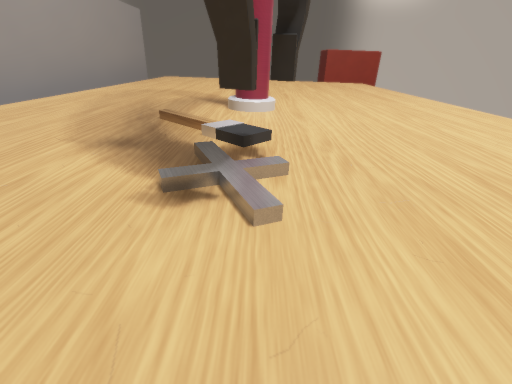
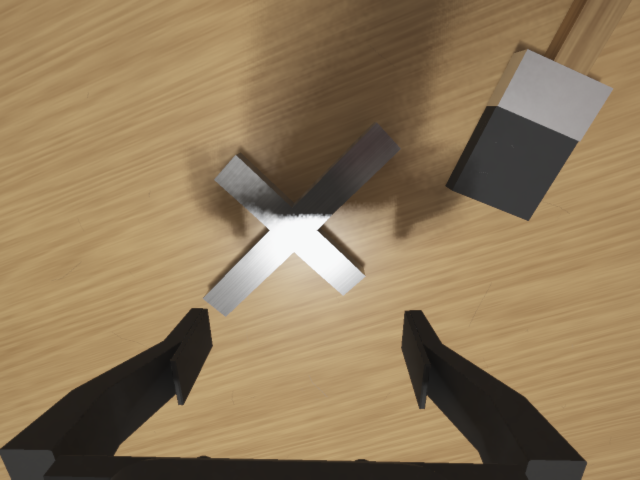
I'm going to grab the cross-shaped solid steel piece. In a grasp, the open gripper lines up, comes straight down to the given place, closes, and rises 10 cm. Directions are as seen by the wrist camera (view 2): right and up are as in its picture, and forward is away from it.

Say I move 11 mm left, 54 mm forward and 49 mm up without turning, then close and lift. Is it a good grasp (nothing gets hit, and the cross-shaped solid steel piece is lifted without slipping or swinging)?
Yes

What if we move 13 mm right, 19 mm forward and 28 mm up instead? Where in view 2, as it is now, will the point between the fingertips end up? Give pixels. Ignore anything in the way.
(334, 260)
